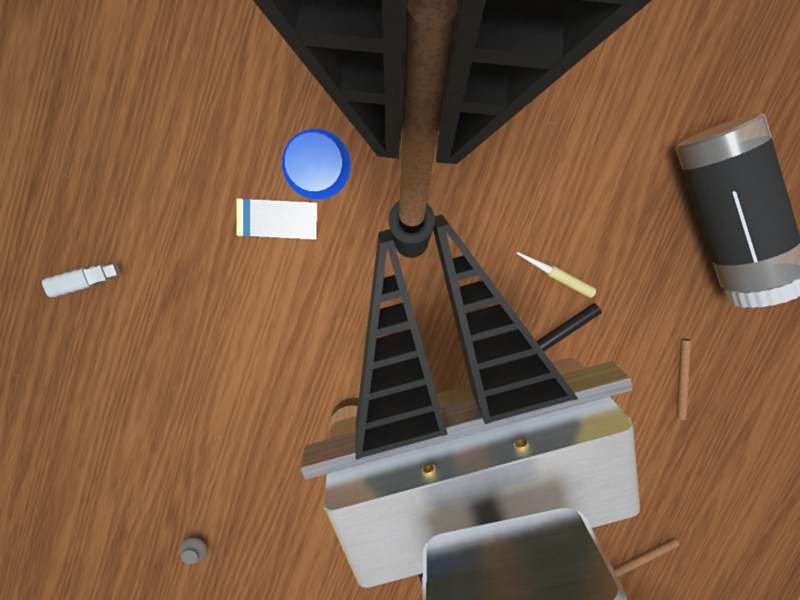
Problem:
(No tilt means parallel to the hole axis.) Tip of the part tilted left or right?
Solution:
Left

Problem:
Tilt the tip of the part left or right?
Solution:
Right

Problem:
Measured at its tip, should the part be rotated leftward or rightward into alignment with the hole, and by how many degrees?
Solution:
Rightward, 2°

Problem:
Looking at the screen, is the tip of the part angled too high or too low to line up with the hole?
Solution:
Too low

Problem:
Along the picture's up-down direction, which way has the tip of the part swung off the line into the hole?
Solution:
Downward

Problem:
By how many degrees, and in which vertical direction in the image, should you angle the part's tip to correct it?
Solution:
15° up
